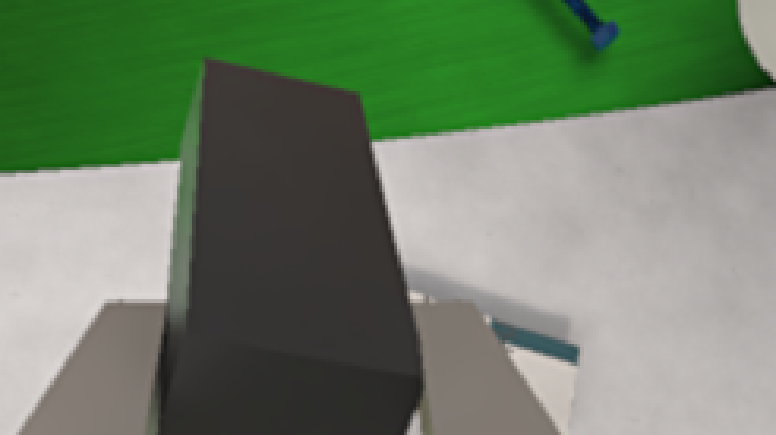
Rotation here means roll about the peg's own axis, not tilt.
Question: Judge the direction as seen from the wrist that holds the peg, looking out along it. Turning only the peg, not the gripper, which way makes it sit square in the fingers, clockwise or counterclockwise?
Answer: Counterclockwise
